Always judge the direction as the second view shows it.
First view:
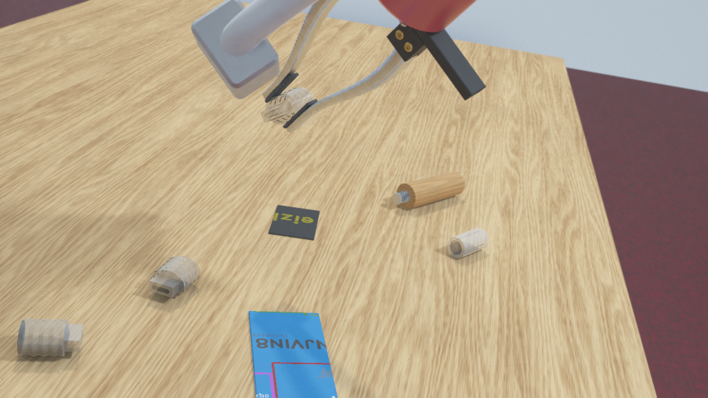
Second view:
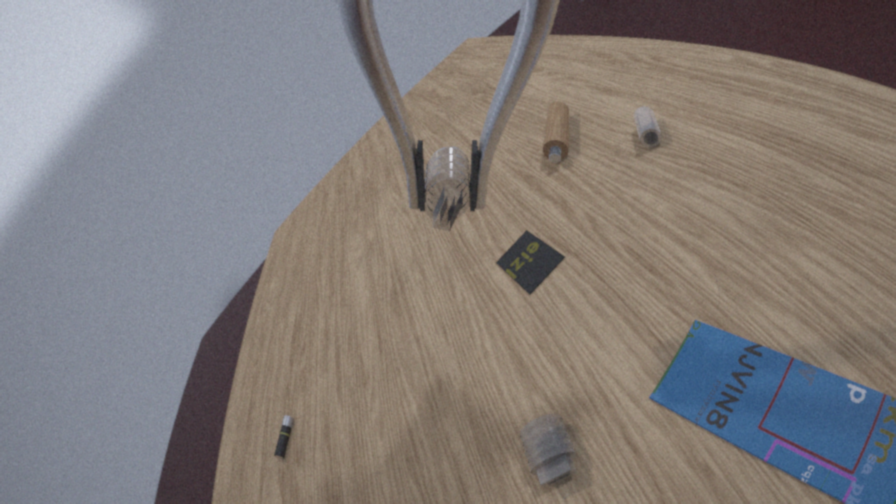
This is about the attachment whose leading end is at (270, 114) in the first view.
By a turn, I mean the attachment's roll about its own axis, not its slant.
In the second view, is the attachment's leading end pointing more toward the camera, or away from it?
toward
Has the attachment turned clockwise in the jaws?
yes
